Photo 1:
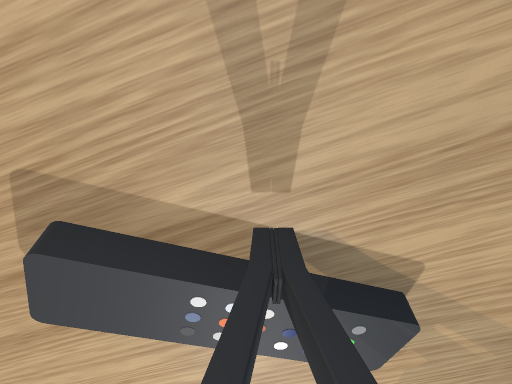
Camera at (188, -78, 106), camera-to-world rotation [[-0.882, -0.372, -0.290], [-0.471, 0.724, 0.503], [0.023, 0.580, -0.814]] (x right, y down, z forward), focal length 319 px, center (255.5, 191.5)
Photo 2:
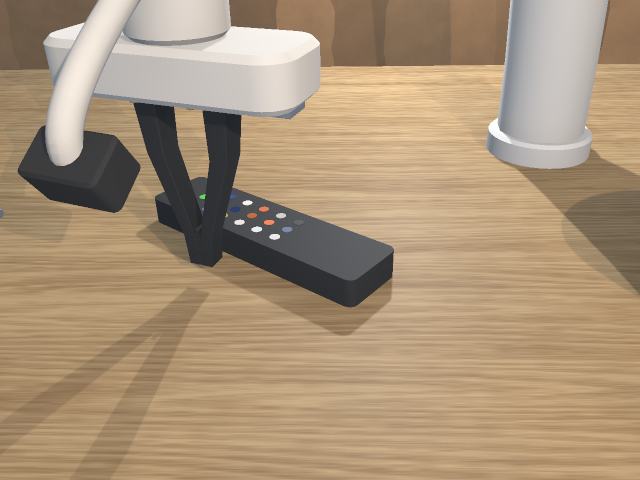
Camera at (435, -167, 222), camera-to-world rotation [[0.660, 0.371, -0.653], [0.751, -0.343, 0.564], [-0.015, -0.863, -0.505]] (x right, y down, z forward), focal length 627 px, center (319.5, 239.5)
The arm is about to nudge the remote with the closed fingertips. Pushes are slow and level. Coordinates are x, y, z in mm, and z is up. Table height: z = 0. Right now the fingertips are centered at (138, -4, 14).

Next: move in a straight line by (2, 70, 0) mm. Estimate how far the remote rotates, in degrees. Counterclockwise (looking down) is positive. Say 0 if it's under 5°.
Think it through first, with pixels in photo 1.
The push goes from (272, 239) to (201, 328).
In photo 1, it goes mostly down.
The center of mass is at (235, 306). Projected to the push's height, it's at (234, 315).
The push's line passes left of the center of mass.
Pushing down, left of the center of mass, turns it counterclockwise.
Answer: 24

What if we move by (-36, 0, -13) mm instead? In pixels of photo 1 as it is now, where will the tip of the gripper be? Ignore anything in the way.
(338, 246)

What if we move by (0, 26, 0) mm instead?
(243, 278)
